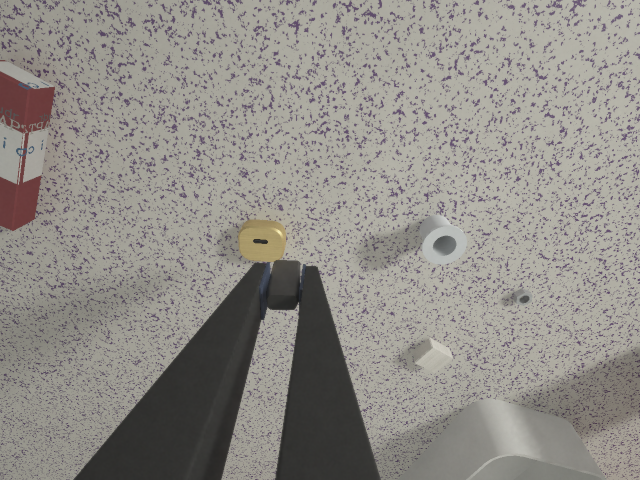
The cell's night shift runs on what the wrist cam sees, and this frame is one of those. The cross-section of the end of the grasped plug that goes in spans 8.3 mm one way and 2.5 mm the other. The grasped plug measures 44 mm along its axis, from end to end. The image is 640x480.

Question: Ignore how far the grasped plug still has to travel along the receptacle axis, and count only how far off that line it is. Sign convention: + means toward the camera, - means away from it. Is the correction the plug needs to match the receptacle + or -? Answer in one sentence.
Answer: The correction is -.
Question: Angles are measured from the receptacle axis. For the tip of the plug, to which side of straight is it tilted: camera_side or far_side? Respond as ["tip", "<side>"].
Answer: ["tip", "far_side"]
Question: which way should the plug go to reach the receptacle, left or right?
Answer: left
